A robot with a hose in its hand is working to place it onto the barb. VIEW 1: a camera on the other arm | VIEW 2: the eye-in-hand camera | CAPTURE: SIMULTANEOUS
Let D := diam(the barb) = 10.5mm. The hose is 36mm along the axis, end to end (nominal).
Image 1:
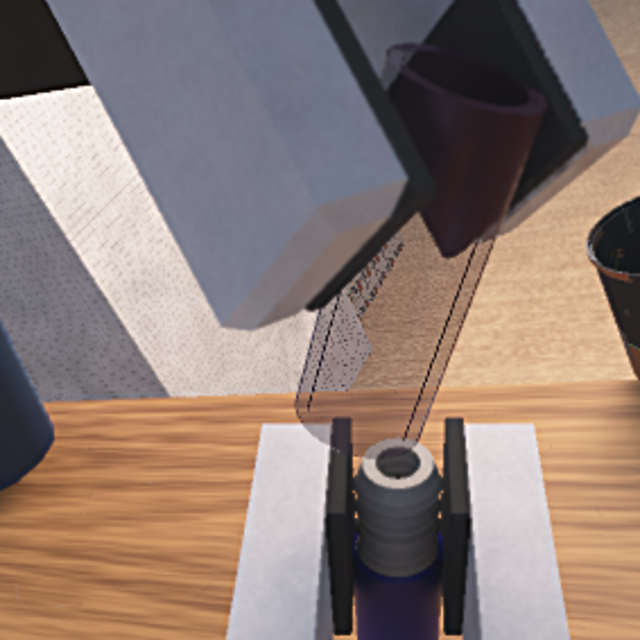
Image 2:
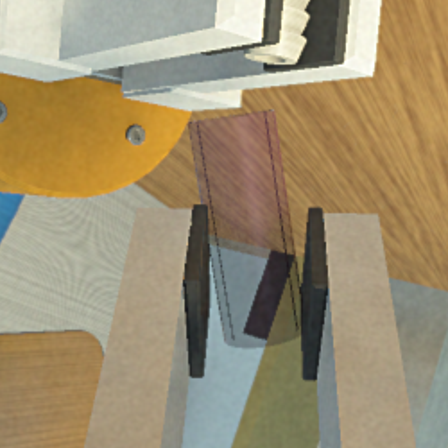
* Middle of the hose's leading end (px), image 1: (358, 417)
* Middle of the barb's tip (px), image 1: (398, 462)
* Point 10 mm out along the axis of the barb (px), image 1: (398, 396)
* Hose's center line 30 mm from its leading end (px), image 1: (446, 144)
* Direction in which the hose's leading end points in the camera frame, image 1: [-0.28, 0.74, 0.62]
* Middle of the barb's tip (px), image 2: (270, 59)
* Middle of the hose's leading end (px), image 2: (230, 115)
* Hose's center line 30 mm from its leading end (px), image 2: (260, 300)
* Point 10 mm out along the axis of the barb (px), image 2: (262, 123)
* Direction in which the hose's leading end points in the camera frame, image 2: [-0.15, -0.97, -0.17]
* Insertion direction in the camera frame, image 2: [0.12, -0.99, -0.07]
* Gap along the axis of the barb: 9.5 mm
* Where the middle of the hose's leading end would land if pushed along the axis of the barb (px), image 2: (238, 54)
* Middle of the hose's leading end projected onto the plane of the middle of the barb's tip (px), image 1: (360, 479)
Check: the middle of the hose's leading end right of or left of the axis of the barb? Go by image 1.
Left
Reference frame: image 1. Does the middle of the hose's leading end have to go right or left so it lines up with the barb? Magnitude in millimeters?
Right, 4.3 mm
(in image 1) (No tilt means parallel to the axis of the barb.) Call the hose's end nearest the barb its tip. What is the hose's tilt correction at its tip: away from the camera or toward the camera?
The tip needs 5° away from the camera.
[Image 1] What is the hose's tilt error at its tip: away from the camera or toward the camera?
The tip is off by 5° toward the camera.
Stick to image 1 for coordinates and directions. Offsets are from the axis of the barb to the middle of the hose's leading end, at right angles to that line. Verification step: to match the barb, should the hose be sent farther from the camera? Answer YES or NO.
YES
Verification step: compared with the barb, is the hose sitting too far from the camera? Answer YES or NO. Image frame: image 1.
NO
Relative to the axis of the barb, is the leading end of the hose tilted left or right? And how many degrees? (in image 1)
Left, 16°
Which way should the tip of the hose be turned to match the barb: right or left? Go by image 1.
Right
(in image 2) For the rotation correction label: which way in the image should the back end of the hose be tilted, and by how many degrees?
Left, 16°
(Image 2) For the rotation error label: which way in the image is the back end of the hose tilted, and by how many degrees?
Right, 16°
